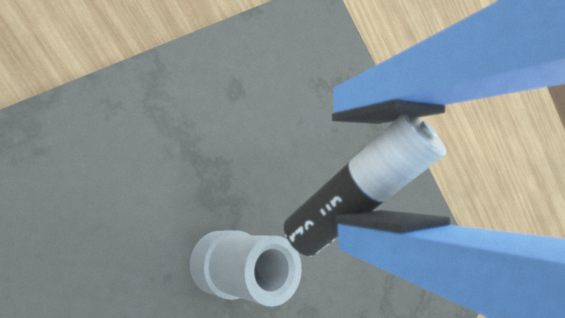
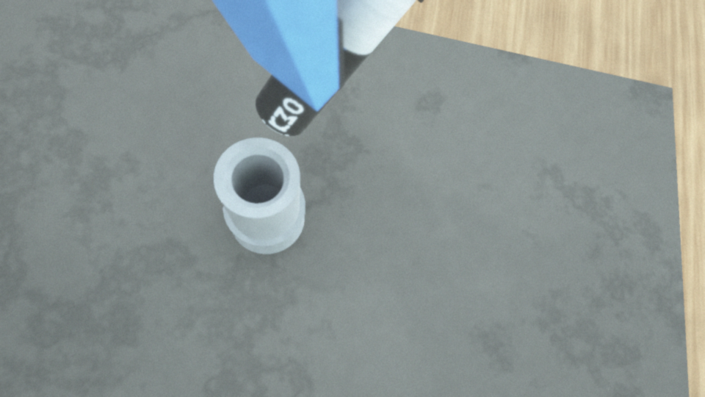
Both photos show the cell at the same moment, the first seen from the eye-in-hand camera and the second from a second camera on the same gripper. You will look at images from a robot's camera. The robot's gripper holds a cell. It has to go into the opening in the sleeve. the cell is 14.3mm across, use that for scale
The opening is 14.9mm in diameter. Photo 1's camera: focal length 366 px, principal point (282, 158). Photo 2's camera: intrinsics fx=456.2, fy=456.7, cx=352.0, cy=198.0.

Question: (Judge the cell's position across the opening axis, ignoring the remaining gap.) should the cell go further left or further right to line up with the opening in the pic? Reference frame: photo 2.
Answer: further left
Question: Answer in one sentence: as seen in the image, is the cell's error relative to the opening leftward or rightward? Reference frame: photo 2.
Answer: Its error is rightward.
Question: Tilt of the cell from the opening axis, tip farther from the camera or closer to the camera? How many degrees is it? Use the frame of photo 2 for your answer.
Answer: closer, 10 deg
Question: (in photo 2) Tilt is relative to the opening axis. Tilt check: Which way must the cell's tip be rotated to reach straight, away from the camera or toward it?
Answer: The tip must be rotated 10° away from the camera.
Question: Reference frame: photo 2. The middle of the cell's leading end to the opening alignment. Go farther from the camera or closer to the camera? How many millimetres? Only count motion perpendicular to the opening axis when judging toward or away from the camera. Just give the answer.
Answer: closer, 8.8 mm
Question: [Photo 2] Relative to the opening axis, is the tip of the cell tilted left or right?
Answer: left
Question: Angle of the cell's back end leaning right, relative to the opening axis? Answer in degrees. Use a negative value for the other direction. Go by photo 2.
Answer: 30
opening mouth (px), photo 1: (274, 270)
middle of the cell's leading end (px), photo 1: (301, 236)
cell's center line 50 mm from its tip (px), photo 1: (426, 131)
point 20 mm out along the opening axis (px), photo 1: (309, 275)
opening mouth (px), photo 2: (257, 176)
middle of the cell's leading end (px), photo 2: (281, 113)
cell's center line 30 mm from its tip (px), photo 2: (346, 26)
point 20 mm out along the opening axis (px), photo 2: (250, 149)
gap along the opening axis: 19.6 mm
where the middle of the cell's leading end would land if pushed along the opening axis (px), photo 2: (283, 144)
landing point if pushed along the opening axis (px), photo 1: (267, 235)
